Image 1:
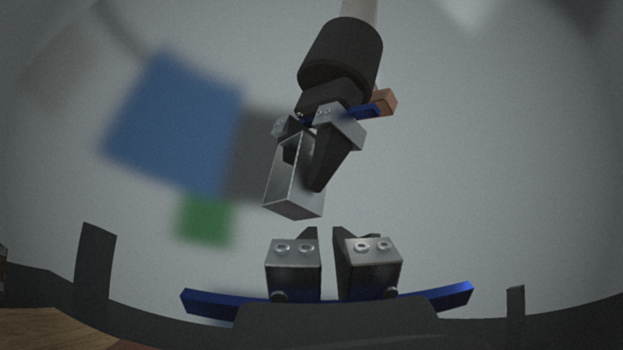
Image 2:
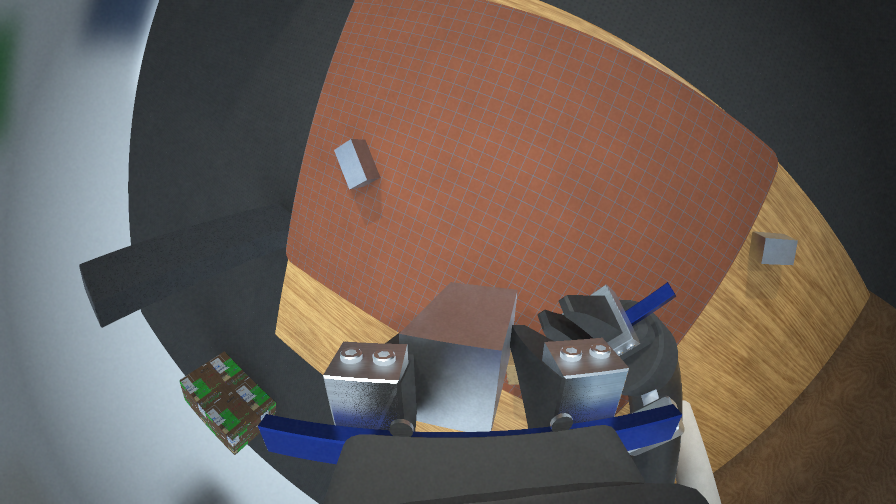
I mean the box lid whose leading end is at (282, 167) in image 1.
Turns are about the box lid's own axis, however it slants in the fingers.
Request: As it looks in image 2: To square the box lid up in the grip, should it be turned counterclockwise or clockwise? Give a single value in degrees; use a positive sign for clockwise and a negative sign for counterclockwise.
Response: -16

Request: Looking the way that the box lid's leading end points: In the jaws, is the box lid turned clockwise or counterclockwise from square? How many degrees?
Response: clockwise, 16°

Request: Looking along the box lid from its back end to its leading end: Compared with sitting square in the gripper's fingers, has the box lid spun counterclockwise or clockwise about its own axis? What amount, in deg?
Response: clockwise, 16°

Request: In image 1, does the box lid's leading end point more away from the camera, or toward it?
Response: toward
